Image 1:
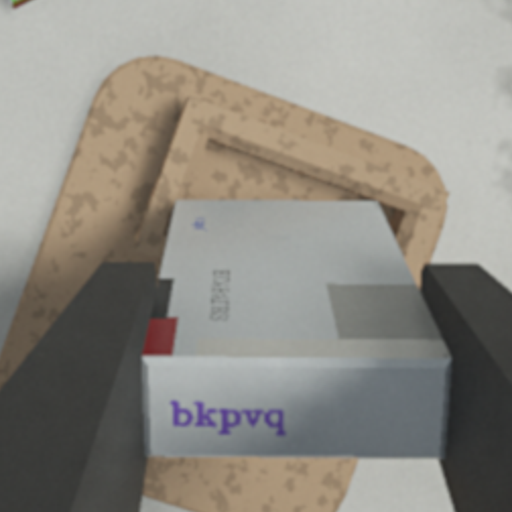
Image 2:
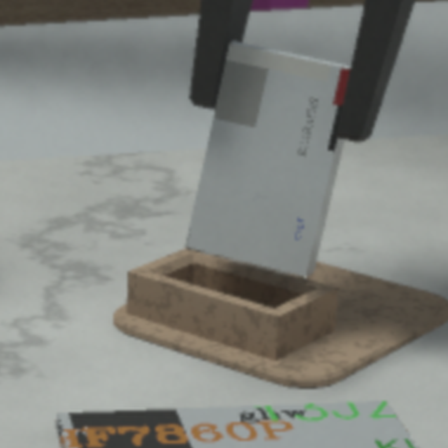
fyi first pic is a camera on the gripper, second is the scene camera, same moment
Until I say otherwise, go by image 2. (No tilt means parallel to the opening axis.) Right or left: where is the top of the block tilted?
right
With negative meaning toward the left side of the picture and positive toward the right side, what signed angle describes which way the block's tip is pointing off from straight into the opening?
-10°
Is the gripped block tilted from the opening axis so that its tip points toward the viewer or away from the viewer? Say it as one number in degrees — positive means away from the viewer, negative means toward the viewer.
-12
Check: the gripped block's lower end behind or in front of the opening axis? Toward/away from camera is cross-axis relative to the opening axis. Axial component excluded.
Behind
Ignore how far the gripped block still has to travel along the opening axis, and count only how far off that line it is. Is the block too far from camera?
Yes
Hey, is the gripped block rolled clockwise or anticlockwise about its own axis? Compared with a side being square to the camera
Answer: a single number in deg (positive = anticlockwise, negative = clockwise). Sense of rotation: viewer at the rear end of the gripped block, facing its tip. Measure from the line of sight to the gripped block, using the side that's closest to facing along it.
-11
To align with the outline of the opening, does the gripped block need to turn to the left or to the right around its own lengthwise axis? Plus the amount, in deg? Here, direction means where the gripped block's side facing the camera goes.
Left, 21°
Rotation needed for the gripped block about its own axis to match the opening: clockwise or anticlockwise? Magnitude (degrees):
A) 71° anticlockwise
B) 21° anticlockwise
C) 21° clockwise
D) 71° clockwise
C
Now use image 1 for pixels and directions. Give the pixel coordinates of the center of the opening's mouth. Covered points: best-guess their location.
(294, 220)
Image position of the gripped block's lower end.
(275, 234)
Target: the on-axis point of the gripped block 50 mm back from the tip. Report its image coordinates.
(291, 379)
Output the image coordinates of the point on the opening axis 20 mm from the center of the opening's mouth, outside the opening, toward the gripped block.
(317, 231)
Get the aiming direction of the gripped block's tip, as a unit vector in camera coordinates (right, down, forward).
[0.03, -0.27, 0.96]
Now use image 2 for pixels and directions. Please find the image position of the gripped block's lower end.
(248, 262)
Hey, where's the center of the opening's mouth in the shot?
(231, 279)
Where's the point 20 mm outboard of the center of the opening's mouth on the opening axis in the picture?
(234, 209)
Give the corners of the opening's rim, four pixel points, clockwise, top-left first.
(156, 271), (193, 255), (308, 288), (272, 304)
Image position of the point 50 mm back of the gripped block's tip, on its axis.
(290, 81)
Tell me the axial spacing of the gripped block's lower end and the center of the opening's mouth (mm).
5 mm
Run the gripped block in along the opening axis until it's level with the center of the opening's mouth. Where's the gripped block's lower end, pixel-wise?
(248, 279)
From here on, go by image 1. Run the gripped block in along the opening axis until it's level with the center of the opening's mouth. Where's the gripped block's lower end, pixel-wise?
(271, 231)
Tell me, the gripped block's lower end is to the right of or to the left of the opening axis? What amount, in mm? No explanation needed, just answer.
Left, 4 mm
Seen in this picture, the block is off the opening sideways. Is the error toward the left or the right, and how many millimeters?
Toward the left, 4 mm
